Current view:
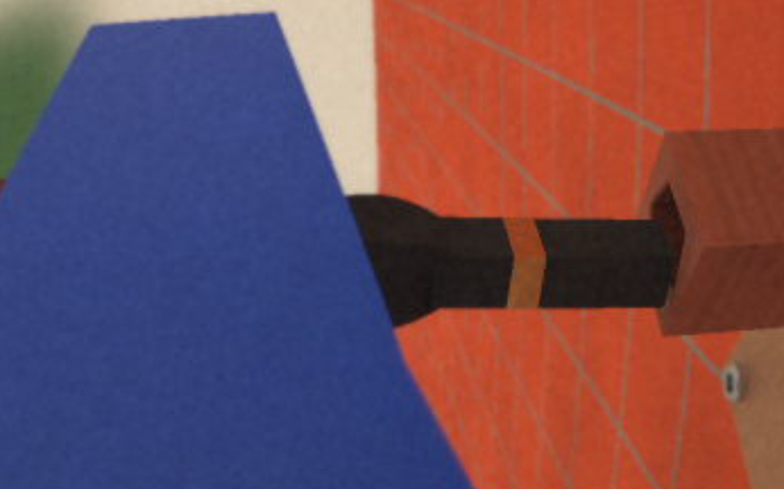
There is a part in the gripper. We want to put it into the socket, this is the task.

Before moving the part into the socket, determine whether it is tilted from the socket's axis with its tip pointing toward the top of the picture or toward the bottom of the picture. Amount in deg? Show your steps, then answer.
Tip at (656, 265)
20 mm back along its center line: (452, 265)
If it were straight, that would be at (448, 276)
The difference has a component of 11.2 px toward the top of the picture
At about 11.19 px/mm, that's 11.2 / 11.19 = 1.0 mm
Its rear end leans asin(1.0 / 20) = 3° that way, so its tip points toward the bottom of the picture
So: 3° down
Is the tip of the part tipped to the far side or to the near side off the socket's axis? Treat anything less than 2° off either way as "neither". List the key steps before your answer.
If it were straight, the part would be seen about 70° from end-on
It's seen about 64° from end-on
Its rear end leans 70 - 64 = 6° to the near side, so its tip points to the far side
So: Far side
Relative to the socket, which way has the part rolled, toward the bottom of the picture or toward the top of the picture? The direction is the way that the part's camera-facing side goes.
Up
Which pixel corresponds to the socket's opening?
(665, 235)
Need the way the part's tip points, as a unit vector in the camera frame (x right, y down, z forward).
[1.00, 0.02, 0.01]
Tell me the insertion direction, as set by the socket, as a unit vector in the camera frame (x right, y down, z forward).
[1.00, -0.04, -0.08]
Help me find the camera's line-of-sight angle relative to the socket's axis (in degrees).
69
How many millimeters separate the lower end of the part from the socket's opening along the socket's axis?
0.6 mm
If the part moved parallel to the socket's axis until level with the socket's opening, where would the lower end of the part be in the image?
(661, 265)
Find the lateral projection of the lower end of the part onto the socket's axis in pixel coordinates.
(659, 235)
